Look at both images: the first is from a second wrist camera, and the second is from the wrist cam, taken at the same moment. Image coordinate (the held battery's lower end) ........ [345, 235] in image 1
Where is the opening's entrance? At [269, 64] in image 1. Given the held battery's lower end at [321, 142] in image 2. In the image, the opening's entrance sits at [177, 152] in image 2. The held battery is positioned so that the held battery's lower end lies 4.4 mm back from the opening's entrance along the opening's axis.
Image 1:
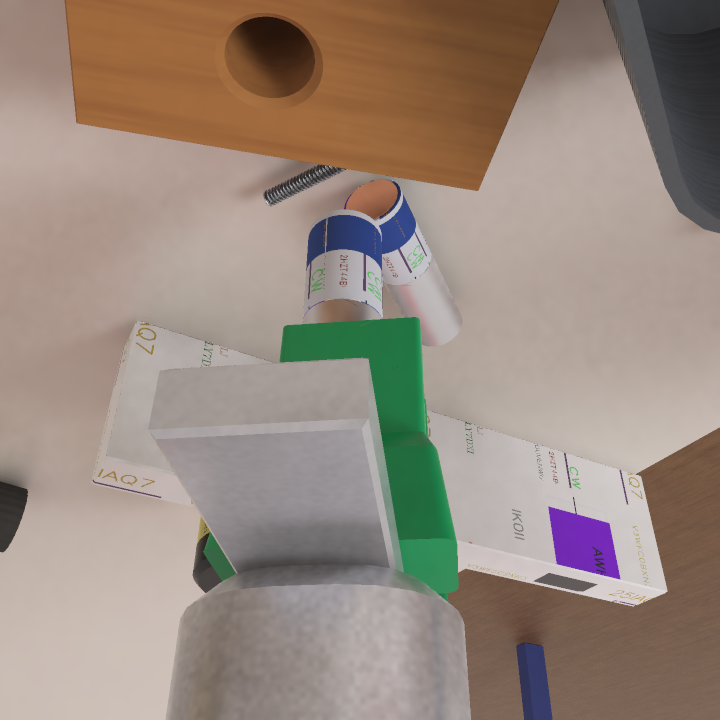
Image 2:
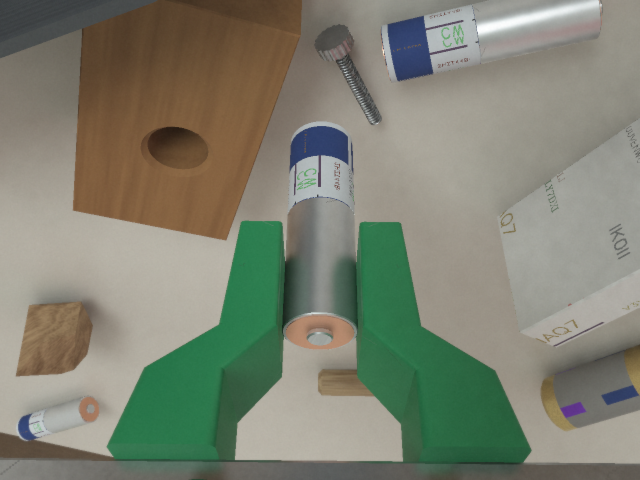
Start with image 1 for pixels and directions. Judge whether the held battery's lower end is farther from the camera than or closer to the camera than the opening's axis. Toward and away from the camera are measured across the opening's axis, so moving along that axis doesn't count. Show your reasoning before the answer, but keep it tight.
Image 1: tip at [345, 235], opening at [269, 64]
Image 2: tip at [321, 142], opening at [177, 152]
Let g be the gap along the axis, d the offset away from image 1's camera, and s the offset to the right in image 1
s ≈ 15.6 mm
In image 1 it looks 28.4 mm out along the axis: 0.55 g + 0.83 d - 0.09 s = 28.4
In image 2 it looks -9.0 mm out along the axis: 0.73 g - 0.05 d - 0.68 s = -9.0
Solving: g = 4.5 mm, d = 33.0 mm
So: farther
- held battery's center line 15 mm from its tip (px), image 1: [343, 293]
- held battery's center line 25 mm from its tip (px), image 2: [320, 228]
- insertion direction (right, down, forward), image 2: [0.01, -0.80, 0.60]
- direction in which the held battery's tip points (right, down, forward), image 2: [0.01, -0.80, 0.60]
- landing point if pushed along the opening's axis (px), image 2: [321, 129]
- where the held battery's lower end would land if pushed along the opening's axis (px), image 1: [345, 219]
